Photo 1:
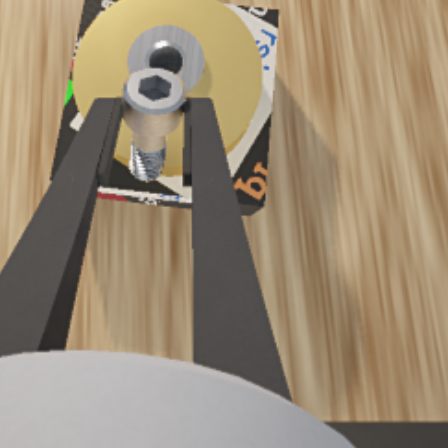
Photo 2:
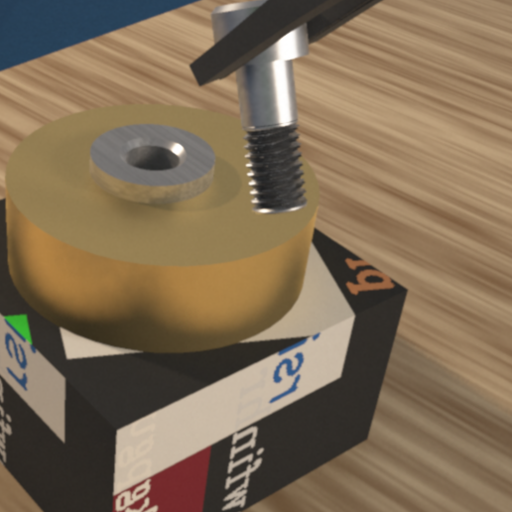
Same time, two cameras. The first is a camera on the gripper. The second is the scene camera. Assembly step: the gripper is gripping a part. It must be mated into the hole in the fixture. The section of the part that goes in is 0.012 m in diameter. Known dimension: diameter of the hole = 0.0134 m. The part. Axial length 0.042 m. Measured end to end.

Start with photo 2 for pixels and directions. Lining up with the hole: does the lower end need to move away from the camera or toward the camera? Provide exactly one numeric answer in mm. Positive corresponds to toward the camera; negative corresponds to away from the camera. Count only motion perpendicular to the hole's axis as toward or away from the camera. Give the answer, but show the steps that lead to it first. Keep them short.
Photo 2: lower end at (279, 208), hole at (152, 153)
Photo 1: lower end at (146, 167), hole at (165, 60)
Let g be the gap along the axis, d the offset away from photo 2's camera, and s the offset to the right in photo 2
s ≈ 29.7 mm
In photo 2 it looks -9.6 mm out along the axis: 0.88 g + 0.48 d - 0.03 s = -9.6
In photo 1 it looks -11.0 mm across the axis (right is positive): 0.83 d + 0.55 s = -11.0
Solving: g = 8.1 mm, d = -32.9 mm
Answer: -32.9
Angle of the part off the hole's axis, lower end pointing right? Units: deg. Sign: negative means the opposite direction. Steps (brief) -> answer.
Lower end at (279, 208)
30 mm back along its center line: (263, 62)
If it were straight, that would be at (301, 75)
The difference has a component of 36.3 px left
At about 5.1 px/mm, that's 36.3 / 5.1 = 7.1 mm
Its tail end leans asin(7.1 / 30) = 14° that way, so its lower end points right
Answer: 14
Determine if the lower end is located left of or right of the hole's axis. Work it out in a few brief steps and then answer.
Lower end at (279, 208), hole at (152, 153)
Gap along the axis ≈ 8.2 mm
Pushed straight in, it lands at (274, 241)
Its miss has a component of 130.0 px right
Scale that way ≈ 4.38 px/mm
Offset = 130.0 / 4.38 = 29.7 mm
Answer: right
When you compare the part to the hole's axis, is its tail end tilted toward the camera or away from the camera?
away
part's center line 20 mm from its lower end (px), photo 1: (150, 133)
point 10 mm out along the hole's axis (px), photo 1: (164, 50)
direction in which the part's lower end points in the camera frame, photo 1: [-0.12, 0.65, 0.75]
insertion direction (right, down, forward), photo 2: [-0.06, 0.77, 0.63]
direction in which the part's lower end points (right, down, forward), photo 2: [0.15, 0.95, 0.29]
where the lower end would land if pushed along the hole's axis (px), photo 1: (148, 171)
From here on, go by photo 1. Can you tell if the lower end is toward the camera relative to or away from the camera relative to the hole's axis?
toward
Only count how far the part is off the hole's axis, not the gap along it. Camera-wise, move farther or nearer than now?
Farther
